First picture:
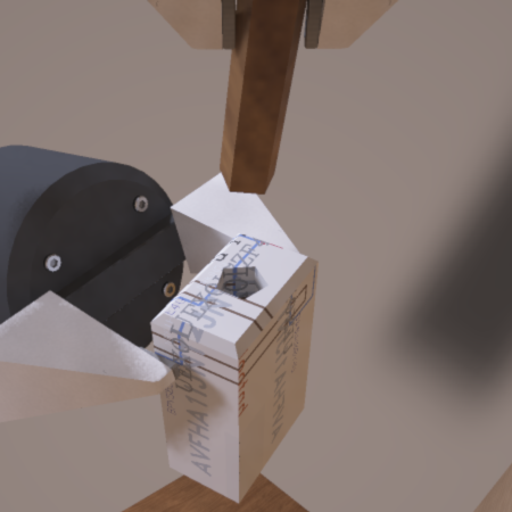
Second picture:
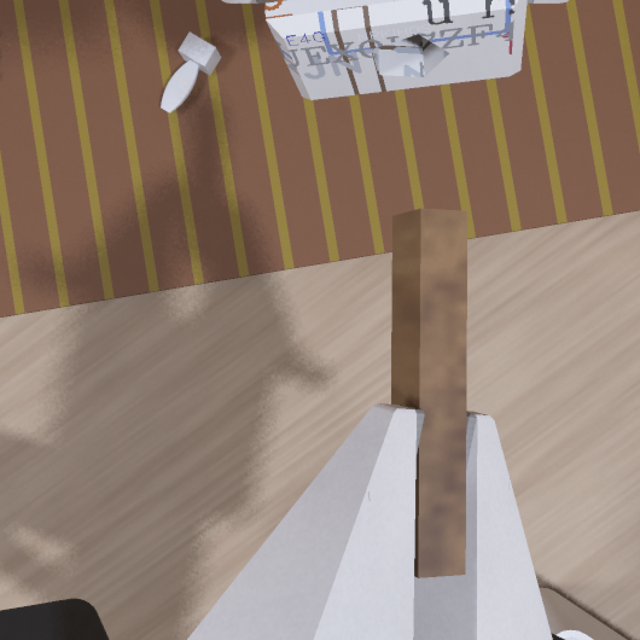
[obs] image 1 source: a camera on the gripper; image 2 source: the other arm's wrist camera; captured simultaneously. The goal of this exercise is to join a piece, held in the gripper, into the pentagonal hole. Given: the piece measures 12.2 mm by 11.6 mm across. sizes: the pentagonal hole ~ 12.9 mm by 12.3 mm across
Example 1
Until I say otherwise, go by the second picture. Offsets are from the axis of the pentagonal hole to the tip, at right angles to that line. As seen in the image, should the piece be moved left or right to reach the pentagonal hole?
Left

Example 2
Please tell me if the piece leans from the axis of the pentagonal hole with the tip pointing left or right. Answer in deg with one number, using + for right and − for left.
+4

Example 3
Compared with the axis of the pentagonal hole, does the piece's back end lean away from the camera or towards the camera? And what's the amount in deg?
10° away
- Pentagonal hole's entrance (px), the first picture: (241, 281)
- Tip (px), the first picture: (247, 177)
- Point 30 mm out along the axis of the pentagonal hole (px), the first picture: (241, 174)
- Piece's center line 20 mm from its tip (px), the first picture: (258, 97)
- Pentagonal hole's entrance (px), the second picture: (409, 58)
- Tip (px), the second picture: (432, 215)
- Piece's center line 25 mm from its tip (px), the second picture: (431, 372)
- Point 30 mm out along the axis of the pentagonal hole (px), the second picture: (418, 227)
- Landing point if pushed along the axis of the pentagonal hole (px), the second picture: (422, 57)
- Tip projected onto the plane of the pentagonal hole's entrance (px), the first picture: (246, 276)

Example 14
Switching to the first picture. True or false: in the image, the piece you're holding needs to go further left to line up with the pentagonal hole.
True

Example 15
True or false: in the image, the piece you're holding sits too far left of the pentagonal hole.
False

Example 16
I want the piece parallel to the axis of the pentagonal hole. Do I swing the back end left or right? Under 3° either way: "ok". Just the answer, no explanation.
Left

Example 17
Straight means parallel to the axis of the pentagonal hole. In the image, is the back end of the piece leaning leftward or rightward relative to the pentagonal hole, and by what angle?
Rightward, 6°
